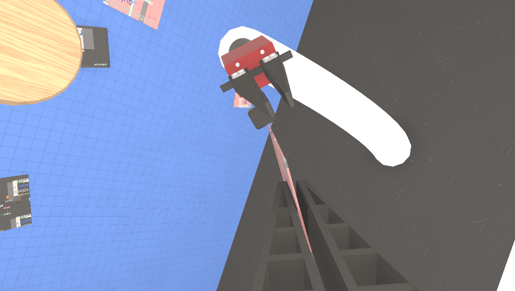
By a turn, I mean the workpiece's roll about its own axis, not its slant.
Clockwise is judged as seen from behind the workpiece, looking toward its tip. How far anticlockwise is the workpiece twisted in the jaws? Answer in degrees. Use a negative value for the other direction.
+12
